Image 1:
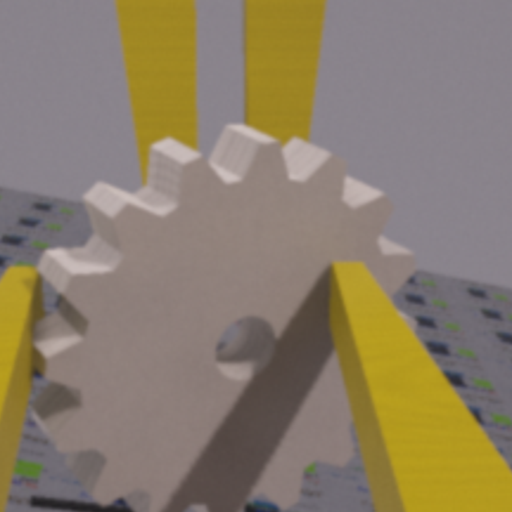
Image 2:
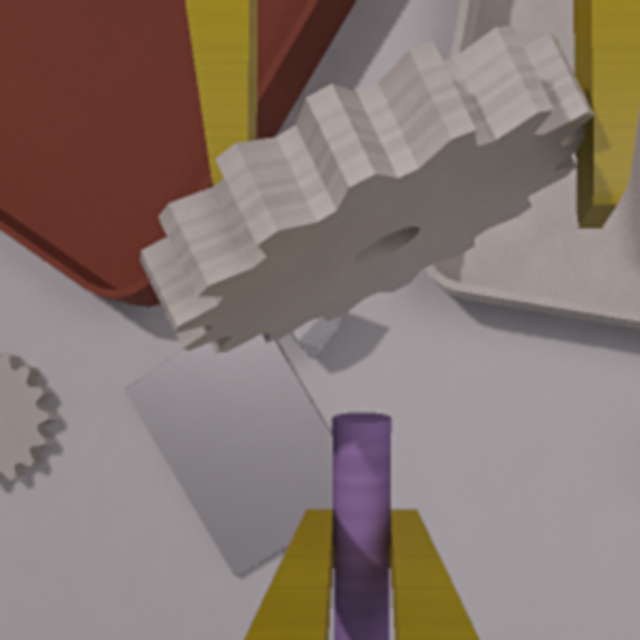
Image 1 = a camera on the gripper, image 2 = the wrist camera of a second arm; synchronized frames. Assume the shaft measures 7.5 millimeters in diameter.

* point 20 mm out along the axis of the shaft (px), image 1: (235, 466)
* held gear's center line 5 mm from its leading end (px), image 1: (233, 338)
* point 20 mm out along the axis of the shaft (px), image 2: (361, 251)
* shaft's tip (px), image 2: (361, 417)
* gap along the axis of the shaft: 21.1 mm
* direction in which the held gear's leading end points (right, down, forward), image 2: [0.44, 0.90, 0.00]
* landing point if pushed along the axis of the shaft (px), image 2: (384, 447)

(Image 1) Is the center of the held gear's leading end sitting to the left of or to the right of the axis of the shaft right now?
left
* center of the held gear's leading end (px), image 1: (213, 322)
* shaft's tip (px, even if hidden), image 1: (229, 431)
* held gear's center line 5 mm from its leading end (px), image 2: (365, 202)

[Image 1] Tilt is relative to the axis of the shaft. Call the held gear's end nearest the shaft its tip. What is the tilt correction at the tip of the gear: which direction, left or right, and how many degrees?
Right, 26°
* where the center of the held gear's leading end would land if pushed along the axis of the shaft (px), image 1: (209, 304)

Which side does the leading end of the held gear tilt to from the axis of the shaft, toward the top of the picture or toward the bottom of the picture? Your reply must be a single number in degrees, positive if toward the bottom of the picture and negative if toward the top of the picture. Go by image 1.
-15

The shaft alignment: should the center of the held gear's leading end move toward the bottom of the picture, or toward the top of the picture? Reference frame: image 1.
down

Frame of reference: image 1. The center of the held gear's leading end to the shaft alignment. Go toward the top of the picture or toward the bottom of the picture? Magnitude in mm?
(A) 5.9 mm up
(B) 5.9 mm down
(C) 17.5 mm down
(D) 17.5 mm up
C
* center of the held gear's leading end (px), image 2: (386, 245)

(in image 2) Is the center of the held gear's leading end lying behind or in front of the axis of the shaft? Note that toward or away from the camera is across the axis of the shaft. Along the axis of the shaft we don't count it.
in front
